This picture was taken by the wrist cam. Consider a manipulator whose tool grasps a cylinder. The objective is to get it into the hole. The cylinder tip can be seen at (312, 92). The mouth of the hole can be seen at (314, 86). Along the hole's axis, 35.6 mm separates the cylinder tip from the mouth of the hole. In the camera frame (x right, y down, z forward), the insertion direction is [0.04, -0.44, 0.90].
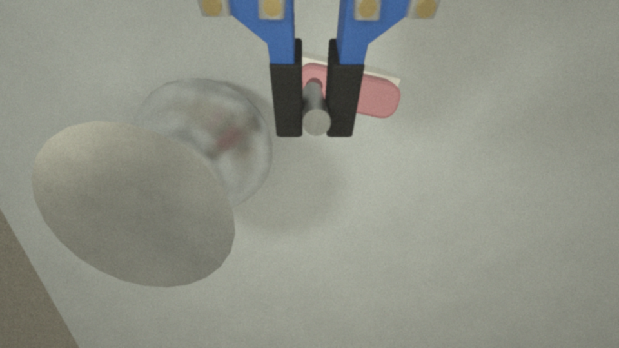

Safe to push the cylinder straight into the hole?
No. Tilt the cylinder's rear end 3.7° left and 2.8° up in the image, pivoting on its leading end. Shift the cylinder 3.3 mm down in the image. Then push it straight in.
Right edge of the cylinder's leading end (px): (322, 92)
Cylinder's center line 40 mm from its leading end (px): (316, 122)
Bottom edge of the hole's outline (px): (314, 95)
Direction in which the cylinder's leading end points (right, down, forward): [-0.02, -0.48, 0.87]
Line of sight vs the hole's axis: 9.7°
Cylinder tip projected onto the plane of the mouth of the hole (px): (314, 80)
